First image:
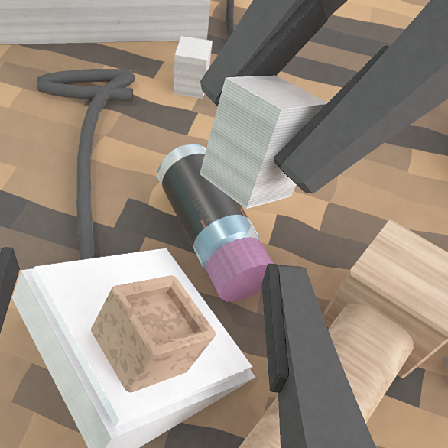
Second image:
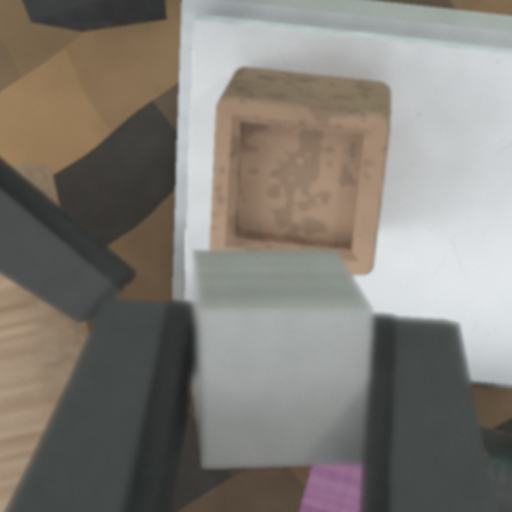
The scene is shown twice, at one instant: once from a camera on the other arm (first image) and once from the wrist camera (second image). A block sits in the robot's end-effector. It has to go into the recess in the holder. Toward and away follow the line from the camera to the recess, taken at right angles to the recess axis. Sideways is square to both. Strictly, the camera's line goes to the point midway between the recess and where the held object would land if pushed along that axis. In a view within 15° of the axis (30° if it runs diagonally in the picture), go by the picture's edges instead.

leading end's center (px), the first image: (245, 185)
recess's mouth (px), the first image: (165, 310)
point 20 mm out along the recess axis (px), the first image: (198, 260)
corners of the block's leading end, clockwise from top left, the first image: (199, 174), (245, 165), (291, 196), (246, 209)
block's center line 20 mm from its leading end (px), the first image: (276, 93)
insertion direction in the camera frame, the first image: [-0.41, 0.65, 0.63]
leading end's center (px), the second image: (264, 319)
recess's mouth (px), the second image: (297, 190)
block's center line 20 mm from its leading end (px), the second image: (285, 387)
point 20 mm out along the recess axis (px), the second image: (284, 241)
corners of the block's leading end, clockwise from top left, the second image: (193, 249), (337, 250), (331, 384), (193, 386)
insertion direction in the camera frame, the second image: [0.03, -0.46, 0.89]
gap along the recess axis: 44 mm
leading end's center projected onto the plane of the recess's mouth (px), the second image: (297, 186)
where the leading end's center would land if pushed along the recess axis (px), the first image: (164, 311)
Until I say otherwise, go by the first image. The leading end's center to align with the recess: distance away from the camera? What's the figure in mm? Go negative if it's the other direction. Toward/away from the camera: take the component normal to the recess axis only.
0
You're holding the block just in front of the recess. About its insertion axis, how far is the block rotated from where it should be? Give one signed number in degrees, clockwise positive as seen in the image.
-2.6°
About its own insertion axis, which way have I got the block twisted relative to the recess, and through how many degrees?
Counterclockwise, through 2.6 degrees.
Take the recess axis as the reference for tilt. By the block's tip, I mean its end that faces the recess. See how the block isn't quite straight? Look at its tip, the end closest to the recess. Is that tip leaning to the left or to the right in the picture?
Right
